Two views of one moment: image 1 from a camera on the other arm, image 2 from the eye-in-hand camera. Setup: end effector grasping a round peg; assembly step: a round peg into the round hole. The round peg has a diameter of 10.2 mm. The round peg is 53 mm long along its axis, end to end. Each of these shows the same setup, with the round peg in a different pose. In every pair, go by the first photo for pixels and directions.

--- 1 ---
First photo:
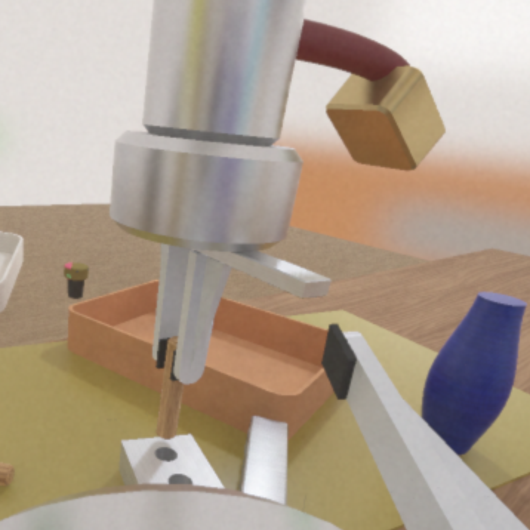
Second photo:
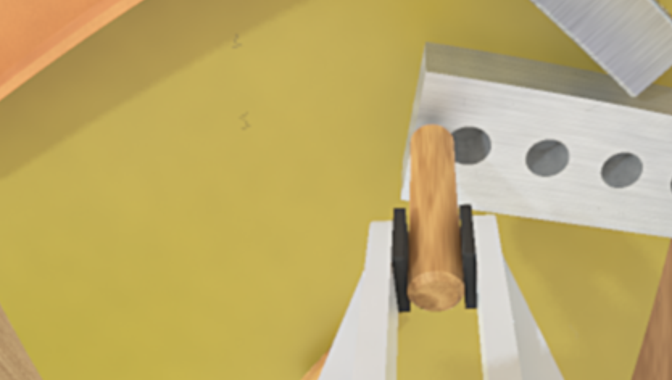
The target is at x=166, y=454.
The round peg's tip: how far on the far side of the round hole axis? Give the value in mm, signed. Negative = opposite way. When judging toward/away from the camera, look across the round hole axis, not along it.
+10

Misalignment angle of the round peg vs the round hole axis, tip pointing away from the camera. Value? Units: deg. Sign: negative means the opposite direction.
+0.2

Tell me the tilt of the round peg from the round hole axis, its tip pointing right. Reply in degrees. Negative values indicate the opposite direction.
-0.3

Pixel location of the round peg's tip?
x=165, y=435

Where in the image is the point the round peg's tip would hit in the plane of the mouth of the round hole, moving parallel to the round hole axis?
x=165, y=441

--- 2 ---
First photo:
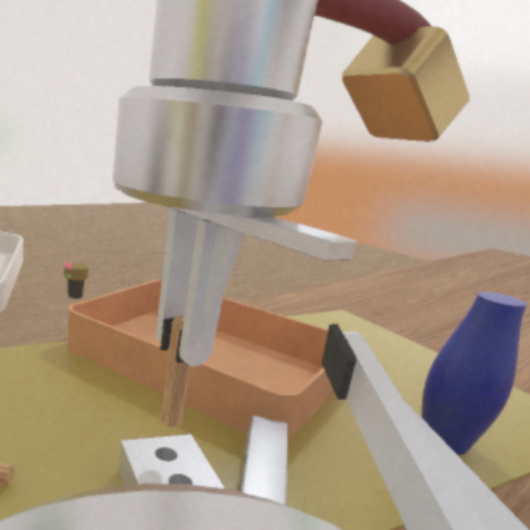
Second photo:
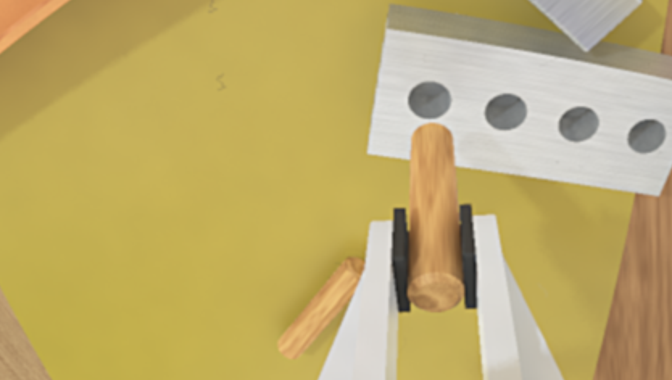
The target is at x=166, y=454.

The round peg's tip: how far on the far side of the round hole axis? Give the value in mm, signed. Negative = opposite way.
0

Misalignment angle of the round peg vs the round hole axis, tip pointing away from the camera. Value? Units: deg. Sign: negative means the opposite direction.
-0.1

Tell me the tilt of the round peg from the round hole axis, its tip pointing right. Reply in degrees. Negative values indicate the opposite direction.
+0.1

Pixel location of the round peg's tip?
x=170, y=422

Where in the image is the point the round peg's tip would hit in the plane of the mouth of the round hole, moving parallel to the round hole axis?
x=166, y=454

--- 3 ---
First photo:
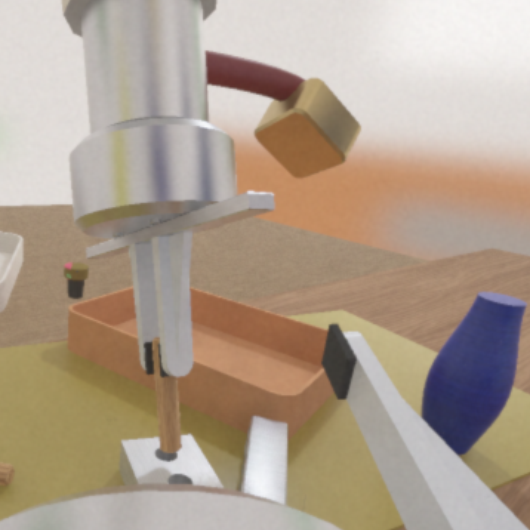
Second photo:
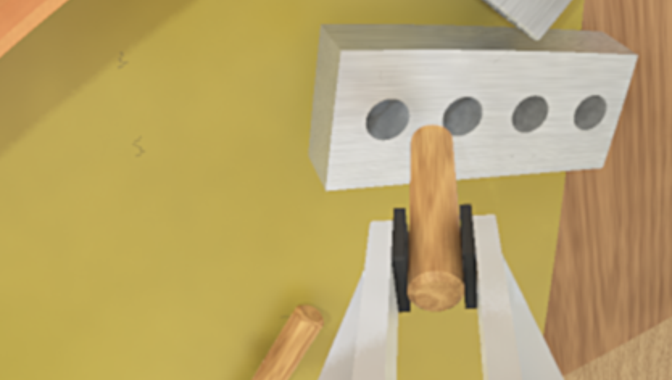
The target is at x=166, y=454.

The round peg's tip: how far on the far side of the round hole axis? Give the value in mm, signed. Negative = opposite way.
-8

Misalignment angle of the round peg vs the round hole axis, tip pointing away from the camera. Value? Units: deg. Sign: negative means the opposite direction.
-18.8

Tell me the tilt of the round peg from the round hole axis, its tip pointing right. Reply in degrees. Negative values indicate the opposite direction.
+11.8

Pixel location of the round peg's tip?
x=171, y=450

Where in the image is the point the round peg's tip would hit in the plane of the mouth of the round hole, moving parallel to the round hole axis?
x=169, y=465

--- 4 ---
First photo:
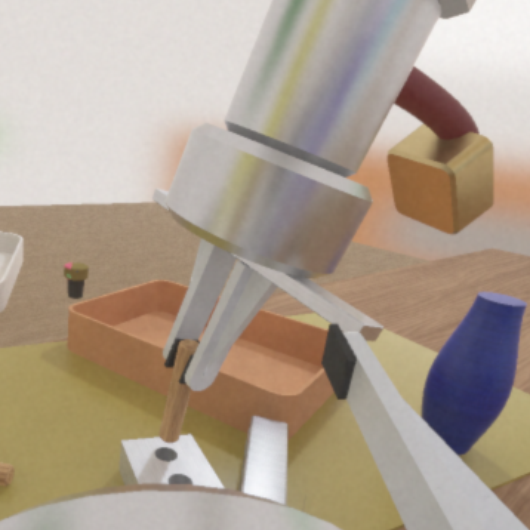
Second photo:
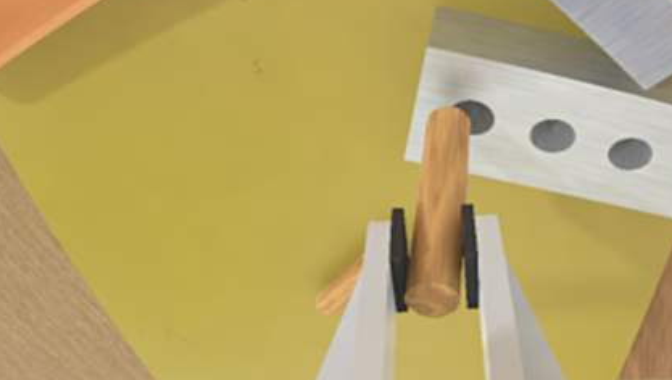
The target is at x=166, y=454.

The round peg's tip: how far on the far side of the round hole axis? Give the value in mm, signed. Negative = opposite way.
+6

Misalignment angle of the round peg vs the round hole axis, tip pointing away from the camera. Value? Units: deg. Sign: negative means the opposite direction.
+0.9

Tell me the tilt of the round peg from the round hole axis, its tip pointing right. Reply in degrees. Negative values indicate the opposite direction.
-4.4

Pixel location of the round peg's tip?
x=168, y=438

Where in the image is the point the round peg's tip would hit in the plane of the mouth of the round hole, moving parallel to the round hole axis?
x=167, y=446
